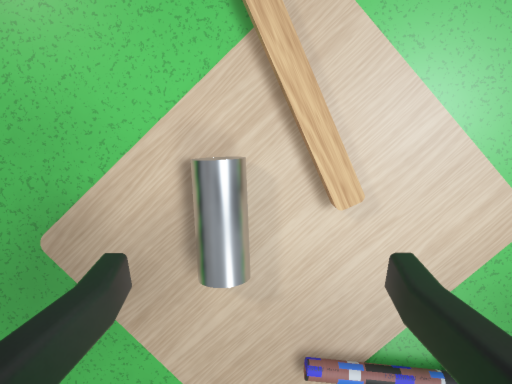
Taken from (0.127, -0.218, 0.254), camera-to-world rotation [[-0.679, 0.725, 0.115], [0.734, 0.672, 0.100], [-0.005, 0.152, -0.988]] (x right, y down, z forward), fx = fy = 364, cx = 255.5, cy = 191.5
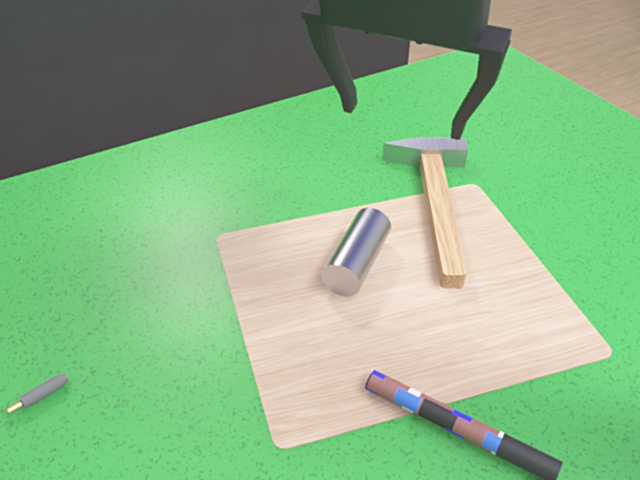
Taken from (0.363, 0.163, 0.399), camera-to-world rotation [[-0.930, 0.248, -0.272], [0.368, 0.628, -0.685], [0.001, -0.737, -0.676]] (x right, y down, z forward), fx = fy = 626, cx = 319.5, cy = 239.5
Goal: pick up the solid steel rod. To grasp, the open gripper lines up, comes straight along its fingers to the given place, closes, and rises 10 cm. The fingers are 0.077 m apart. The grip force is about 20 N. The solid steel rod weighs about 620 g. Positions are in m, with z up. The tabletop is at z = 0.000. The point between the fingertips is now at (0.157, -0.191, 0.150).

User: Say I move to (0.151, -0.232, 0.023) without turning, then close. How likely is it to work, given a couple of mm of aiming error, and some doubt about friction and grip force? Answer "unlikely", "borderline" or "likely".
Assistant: unlikely

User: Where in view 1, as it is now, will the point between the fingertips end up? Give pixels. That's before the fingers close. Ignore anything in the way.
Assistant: (216, 148)

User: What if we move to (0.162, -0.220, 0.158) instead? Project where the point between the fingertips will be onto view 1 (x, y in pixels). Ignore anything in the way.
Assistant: (167, 226)

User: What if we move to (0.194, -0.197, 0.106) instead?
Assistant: (188, 287)
